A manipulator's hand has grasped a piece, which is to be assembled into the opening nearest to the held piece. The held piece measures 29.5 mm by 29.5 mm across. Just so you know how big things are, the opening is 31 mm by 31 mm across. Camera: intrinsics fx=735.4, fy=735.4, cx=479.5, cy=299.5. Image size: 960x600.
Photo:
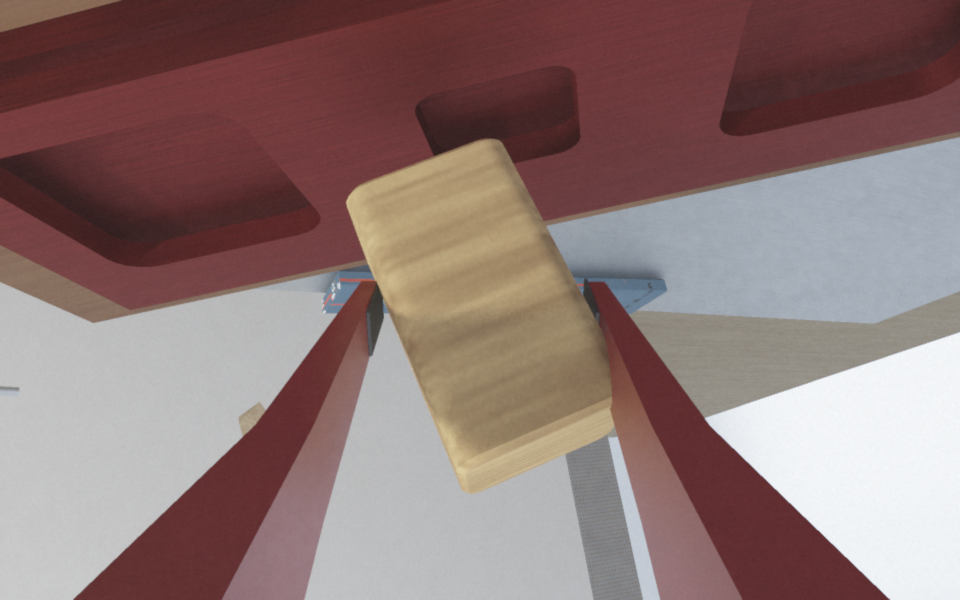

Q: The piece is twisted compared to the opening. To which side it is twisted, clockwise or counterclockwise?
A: Clockwise
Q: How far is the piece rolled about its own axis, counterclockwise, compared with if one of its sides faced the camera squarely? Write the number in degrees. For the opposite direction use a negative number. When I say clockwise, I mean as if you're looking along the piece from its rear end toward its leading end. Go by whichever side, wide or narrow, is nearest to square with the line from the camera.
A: -8
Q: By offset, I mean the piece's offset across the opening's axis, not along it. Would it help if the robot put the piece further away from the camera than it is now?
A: Yes
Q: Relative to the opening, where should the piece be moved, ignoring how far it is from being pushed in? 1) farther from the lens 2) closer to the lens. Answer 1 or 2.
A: 1
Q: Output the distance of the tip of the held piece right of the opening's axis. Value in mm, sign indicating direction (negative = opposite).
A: -16.6
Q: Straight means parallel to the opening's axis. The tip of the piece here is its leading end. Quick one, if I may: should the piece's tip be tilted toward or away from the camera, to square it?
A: Toward
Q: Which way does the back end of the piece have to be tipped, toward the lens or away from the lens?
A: Away from the lens
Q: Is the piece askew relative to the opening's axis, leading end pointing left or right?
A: left
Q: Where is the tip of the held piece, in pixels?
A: (428, 201)
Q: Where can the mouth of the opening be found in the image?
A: (502, 126)
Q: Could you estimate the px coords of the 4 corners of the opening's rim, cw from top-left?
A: (408, 99), (575, 60), (581, 148), (444, 179)
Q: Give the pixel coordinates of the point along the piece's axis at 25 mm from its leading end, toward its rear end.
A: (481, 314)
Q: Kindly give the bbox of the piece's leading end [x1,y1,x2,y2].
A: [346, 133, 495, 259]
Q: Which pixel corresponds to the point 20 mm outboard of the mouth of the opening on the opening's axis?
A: (519, 214)
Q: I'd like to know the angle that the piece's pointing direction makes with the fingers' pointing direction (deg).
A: 49
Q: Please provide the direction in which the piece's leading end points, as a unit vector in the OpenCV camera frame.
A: [-0.40, -0.84, 0.36]
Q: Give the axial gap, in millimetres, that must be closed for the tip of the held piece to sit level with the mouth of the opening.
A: 16.6 mm
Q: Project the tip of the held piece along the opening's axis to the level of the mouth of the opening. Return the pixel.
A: (417, 127)
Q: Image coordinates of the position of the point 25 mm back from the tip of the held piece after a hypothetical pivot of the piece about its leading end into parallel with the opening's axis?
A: (447, 326)
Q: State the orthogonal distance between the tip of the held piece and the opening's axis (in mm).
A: 17.3
